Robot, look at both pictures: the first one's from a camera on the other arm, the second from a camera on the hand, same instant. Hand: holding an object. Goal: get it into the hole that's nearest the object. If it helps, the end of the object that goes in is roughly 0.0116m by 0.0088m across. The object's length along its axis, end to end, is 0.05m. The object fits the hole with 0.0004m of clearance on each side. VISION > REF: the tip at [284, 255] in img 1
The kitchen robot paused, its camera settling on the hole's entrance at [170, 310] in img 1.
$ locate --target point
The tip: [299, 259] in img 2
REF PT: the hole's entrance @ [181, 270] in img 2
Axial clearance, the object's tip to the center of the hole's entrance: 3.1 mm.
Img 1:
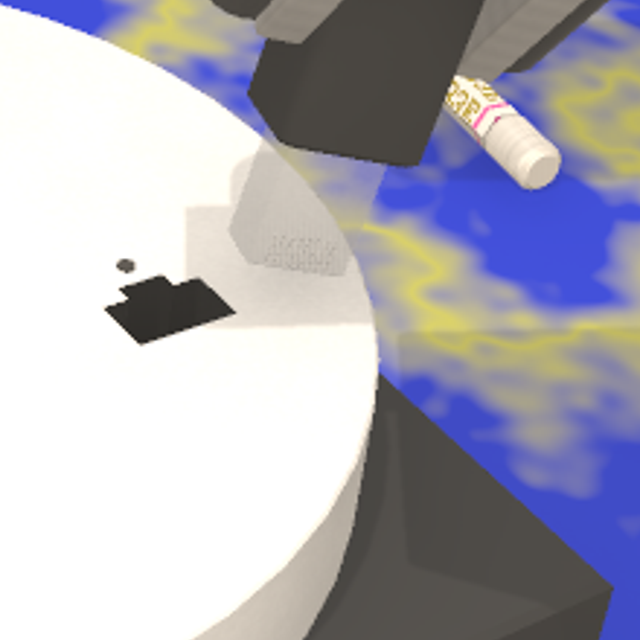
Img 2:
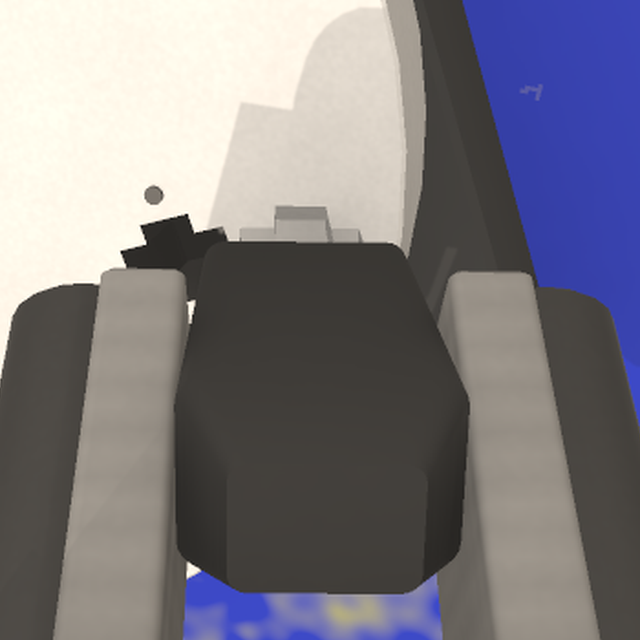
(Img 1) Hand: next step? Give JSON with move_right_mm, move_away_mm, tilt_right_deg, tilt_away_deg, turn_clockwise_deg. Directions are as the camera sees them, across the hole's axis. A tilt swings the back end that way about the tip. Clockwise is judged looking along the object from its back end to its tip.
{"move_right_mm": -11.3, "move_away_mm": -8.3, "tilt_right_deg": -12, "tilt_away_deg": -11, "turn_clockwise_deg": -18}
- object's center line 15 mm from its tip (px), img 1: [331, 132]
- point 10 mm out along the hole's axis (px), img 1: [179, 232]
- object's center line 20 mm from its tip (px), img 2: [306, 330]
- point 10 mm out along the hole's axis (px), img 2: [148, 308]
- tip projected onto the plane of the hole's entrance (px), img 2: [306, 248]
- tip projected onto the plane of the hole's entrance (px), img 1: [281, 278]
